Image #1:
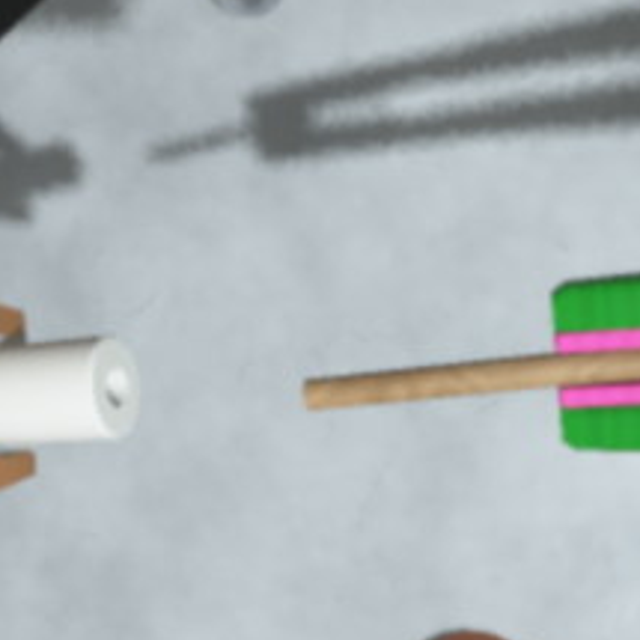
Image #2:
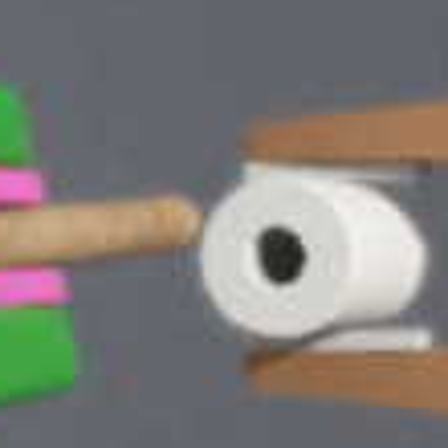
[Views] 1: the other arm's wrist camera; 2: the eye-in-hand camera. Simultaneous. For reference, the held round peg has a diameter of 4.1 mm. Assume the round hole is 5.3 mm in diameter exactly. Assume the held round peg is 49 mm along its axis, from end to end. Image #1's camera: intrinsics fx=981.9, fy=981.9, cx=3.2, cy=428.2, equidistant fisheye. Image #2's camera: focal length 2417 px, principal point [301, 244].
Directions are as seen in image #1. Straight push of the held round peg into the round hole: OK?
Not yet. Tilt the held round peg's tail end 2.5° toward the bottom of the picture, pivoting on its tip. Shift the held round peg 3 mm toward the top of the picture and 1 mm toward the viewer. Then push it straight in.
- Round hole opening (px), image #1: [116, 386]
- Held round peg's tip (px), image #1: [307, 395]
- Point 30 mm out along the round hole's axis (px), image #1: [326, 372]
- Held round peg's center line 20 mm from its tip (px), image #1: [462, 379]
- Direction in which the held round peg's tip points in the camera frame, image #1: [-0.82, 0.08, 0.57]
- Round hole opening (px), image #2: [276, 257]
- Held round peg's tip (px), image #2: [174, 223]
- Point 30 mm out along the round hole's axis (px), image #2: [172, 258]
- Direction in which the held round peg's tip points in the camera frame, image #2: [0.26, -0.04, 0.96]
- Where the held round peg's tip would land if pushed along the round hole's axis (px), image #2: [267, 226]
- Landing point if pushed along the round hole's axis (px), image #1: [120, 406]
